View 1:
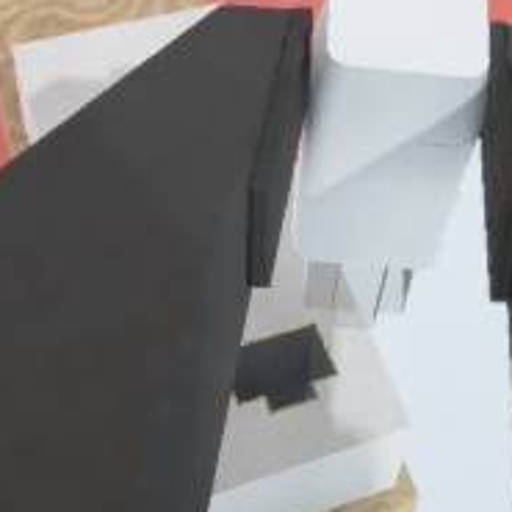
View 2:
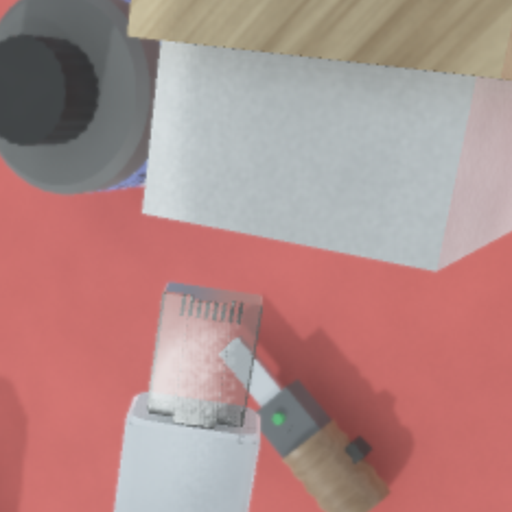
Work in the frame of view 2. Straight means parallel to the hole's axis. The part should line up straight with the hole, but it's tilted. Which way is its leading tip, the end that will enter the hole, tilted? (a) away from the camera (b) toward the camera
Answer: a

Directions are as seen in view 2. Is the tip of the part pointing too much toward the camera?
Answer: No

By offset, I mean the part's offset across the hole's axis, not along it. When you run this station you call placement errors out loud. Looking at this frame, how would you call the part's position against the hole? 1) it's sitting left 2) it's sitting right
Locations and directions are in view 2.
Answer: 1

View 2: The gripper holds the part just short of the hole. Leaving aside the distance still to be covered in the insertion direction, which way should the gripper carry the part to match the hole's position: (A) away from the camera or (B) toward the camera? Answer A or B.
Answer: B
